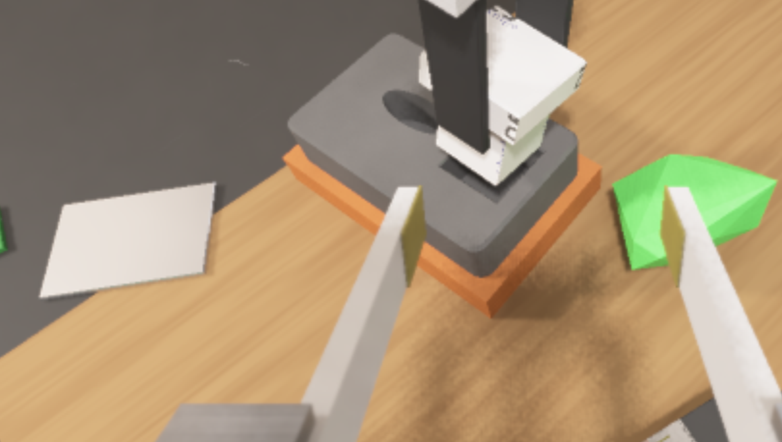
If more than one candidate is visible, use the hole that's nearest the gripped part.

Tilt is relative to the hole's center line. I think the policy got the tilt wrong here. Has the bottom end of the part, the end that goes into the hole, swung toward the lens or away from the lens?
toward
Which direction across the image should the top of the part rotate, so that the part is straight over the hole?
Left
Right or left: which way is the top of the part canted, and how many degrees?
Right, 15 degrees
